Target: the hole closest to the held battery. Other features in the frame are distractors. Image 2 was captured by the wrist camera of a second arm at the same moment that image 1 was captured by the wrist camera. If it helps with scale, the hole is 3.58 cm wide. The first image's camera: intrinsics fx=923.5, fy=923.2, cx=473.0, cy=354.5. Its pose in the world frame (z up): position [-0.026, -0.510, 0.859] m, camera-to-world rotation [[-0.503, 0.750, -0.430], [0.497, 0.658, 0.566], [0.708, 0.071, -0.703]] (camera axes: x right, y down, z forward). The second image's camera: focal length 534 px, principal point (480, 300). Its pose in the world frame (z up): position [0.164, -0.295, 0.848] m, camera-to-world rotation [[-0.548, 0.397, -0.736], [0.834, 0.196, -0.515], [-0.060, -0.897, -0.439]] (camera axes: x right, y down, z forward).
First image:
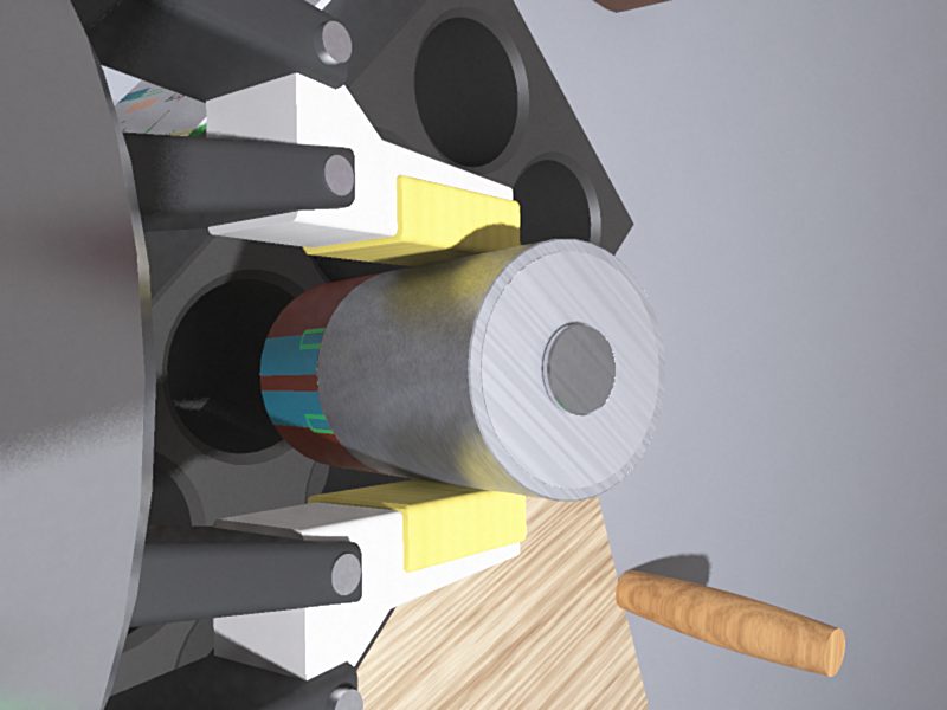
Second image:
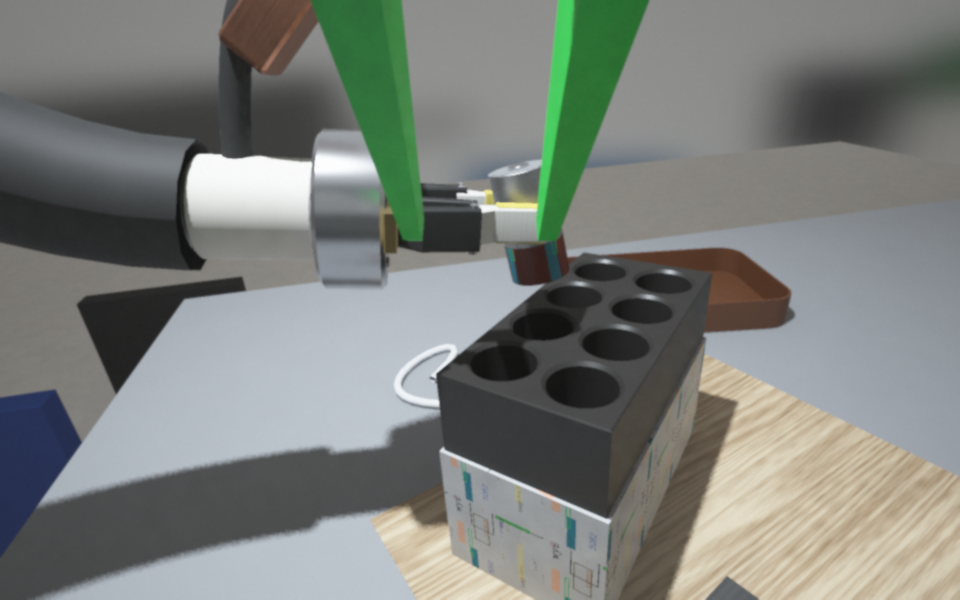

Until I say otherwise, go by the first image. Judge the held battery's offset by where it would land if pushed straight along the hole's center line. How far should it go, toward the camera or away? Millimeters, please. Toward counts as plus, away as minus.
-0.6 mm
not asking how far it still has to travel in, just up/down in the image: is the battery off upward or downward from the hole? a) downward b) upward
b
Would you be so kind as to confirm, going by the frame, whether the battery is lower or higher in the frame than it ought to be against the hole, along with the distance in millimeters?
Higher, 1.3 mm
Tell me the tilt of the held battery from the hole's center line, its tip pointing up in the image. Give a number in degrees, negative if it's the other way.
-4
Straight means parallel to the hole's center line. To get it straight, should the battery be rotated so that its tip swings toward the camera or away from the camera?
Toward the camera
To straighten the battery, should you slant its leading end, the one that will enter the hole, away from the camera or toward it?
toward
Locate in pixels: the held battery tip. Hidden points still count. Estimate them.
(346, 374)
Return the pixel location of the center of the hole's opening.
(254, 367)
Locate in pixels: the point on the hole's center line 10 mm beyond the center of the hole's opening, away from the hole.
(282, 371)
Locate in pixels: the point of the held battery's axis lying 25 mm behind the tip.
(421, 372)
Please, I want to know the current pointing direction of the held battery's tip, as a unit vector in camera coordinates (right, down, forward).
[-0.58, 0.03, 0.81]
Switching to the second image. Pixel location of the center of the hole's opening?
(542, 323)
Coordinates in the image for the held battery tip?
(540, 274)
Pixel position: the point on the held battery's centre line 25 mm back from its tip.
(532, 232)
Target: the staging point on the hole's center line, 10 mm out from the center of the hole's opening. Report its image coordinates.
(542, 308)
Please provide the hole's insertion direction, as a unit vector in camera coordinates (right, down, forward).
[0.06, 0.90, 0.44]
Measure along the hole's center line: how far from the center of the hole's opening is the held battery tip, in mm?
31.0 mm
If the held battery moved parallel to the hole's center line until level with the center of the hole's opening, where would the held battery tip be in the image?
(541, 322)
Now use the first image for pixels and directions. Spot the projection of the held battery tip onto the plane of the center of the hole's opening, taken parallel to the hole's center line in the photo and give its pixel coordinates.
(252, 360)
